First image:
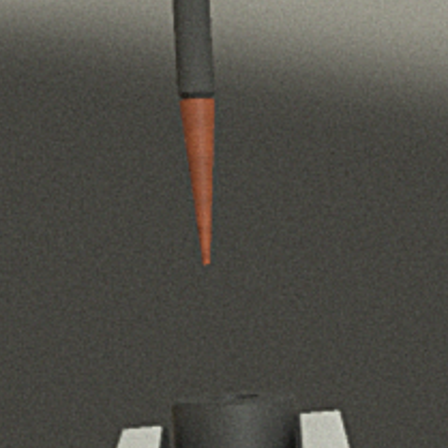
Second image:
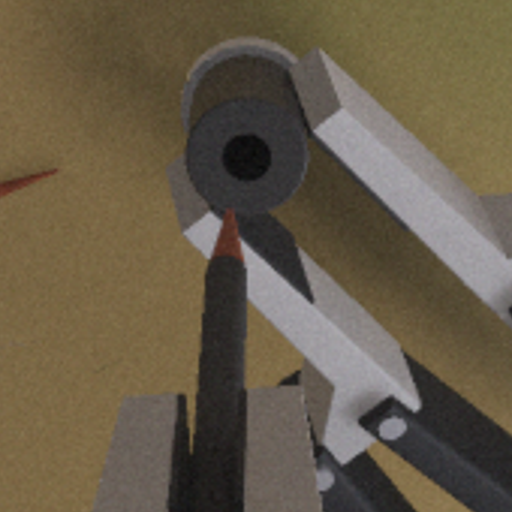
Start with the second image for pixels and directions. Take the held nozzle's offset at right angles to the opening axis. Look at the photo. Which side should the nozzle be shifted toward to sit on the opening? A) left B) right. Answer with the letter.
B
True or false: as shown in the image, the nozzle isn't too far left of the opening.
False
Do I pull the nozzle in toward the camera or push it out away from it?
Pull it in toward the camera, 1.8 mm.
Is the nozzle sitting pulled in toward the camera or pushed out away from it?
Pushed out away from the camera, 1.8 mm.
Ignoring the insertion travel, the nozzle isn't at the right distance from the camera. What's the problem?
It's too far from the camera.
